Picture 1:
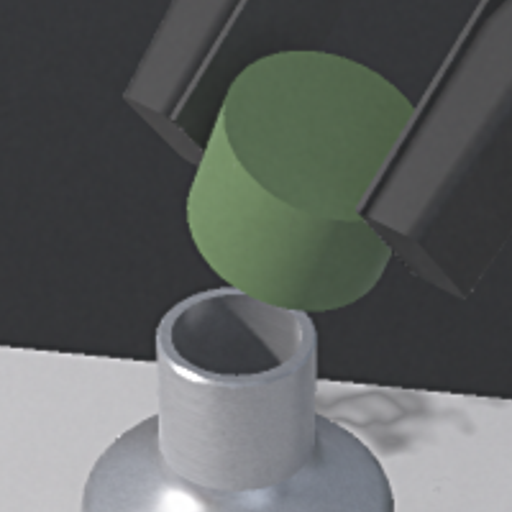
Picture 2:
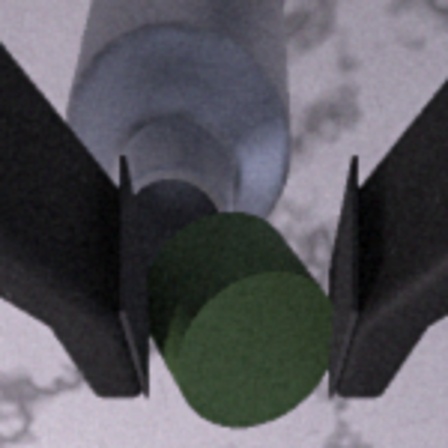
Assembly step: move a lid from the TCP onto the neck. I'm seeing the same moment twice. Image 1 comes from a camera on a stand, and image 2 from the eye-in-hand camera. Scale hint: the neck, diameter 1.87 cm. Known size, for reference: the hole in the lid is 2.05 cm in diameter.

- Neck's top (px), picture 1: [236, 334]
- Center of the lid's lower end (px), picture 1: [287, 228]
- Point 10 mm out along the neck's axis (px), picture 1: [235, 264]
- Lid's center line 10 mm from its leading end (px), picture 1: [312, 170]
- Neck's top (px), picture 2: [172, 229]
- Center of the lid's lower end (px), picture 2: [218, 292]
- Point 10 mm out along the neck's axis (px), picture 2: [169, 264]
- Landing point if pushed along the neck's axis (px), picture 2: [220, 227]
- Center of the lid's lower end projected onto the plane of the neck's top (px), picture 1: [286, 358]
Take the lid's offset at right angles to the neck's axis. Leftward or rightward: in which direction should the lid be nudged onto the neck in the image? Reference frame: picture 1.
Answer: Leftward
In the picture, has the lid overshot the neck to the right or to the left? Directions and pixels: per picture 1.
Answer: It has overshot to the right.
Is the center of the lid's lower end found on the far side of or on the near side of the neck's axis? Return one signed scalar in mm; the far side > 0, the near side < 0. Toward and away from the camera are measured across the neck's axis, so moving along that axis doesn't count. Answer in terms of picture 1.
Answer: -4
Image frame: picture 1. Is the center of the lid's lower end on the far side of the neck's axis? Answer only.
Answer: No
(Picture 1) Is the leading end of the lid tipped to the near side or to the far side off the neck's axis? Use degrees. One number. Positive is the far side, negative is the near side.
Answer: 14
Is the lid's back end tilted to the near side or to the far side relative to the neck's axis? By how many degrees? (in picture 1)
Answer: 14° to the near side
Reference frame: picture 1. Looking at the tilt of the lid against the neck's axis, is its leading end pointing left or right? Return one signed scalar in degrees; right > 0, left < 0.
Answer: -15
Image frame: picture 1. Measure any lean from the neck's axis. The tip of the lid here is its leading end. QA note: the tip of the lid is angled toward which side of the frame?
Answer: Left
